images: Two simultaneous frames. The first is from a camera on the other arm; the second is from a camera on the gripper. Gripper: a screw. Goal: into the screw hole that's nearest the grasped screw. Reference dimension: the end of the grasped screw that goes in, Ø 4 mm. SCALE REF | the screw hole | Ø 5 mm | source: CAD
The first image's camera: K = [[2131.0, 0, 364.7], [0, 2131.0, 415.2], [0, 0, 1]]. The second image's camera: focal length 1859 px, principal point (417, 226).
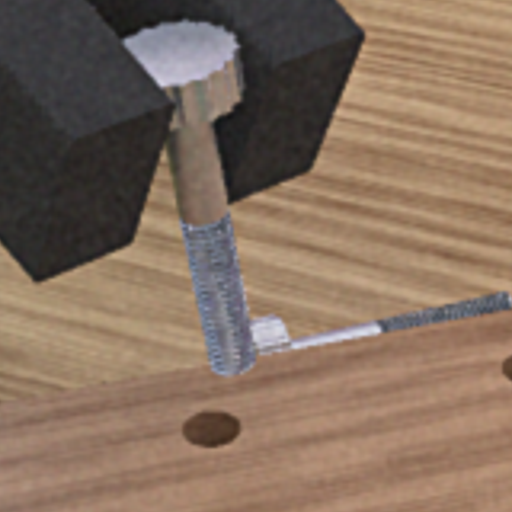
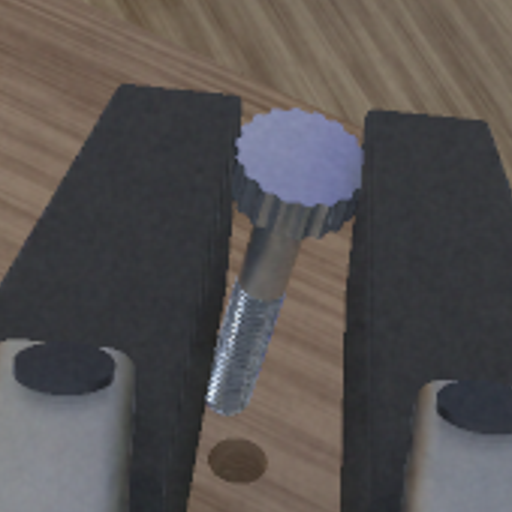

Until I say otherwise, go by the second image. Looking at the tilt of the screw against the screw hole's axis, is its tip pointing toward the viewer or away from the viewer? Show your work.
Tip at (225, 397)
20 mm back along its center line: (276, 236)
If it were straight, that would be at (252, 218)
The difference has a component of 12.8 px toward the viewer
At about 9.14 px/mm, that's 12.8 / 9.14 = 1.4 mm
Its back end leans asin(1.4 / 20) = 4° that way, so its tip points away from the viewer
Answer: away
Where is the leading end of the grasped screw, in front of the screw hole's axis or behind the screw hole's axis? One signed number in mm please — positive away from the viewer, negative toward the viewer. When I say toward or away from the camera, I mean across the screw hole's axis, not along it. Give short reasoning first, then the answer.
The second image: tip at (225, 397), screw hole at (237, 460)
The first image: tip at (233, 363), screw hole at (211, 428)
Let g be the gap along the axis, d the offset away from the second image's camera, and s the offset to the right in the second image
s ≈ -1.8 mm
In the second image it looks 4.9 mm out along the axis: 0.64 g + 0.76 d + 0.01 s = 4.9
In the first image it looks 5.3 mm out along the axis: 0.78 g - 0.51 d - 0.36 s = 5.3
Solving: g = 6.6 mm, d = 0.9 mm
Answer: 0.9
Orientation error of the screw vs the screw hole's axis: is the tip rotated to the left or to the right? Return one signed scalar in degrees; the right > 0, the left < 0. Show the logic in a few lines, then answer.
Tip at (225, 397)
20 mm back along its center line: (276, 236)
If it were straight, that would be at (252, 218)
The difference has a component of 26.5 px to the right
At about 13.6 px/mm, that's 26.5 / 13.6 = 1.9 mm
Its back end leans asin(1.9 / 20) = 5° that way, so its tip points to the left
Answer: -5
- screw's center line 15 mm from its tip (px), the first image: (203, 209)
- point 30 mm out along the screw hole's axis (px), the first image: (194, 114)
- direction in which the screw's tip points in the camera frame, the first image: [0.12, 0.77, 0.63]
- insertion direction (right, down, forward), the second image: [-0.17, 0.73, 0.67]
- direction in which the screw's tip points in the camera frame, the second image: [-0.26, 0.66, 0.70]
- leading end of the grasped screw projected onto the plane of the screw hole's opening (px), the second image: (217, 448)
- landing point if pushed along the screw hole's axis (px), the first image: (236, 425)
